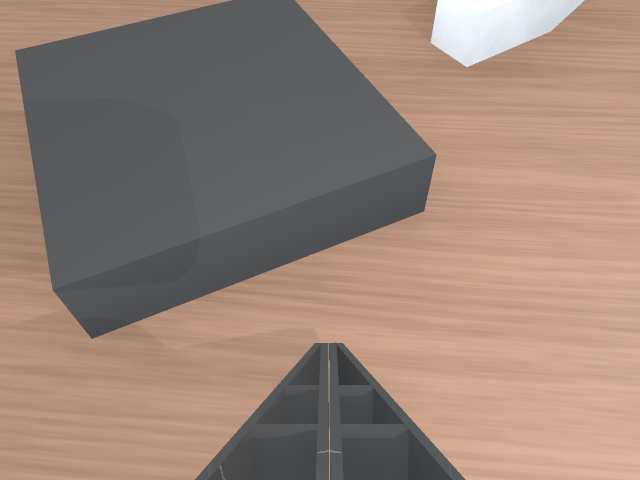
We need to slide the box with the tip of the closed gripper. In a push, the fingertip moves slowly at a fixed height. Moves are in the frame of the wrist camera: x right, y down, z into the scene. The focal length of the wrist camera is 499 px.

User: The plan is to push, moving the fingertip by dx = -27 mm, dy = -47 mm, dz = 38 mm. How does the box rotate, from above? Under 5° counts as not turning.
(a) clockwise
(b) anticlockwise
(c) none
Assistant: c
